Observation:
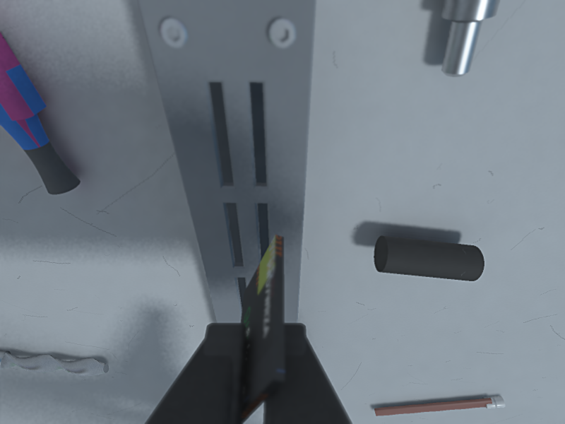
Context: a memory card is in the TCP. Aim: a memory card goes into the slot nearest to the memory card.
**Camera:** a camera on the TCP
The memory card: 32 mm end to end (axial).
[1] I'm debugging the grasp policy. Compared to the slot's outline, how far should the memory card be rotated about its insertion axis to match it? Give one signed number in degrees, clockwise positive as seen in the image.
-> -22°
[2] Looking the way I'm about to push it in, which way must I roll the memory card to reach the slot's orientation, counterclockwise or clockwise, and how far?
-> Counterclockwise, 22°.
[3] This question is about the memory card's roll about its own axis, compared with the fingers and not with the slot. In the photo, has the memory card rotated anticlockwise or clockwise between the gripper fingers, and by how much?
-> It has rotated 22° clockwise between the fingers.
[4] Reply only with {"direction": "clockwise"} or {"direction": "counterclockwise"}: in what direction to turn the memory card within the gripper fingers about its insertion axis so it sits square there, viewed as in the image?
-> {"direction": "counterclockwise"}
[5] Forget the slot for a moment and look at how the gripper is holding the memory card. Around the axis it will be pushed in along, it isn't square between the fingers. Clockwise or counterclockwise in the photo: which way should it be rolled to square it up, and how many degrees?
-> counterclockwise, 22 degrees
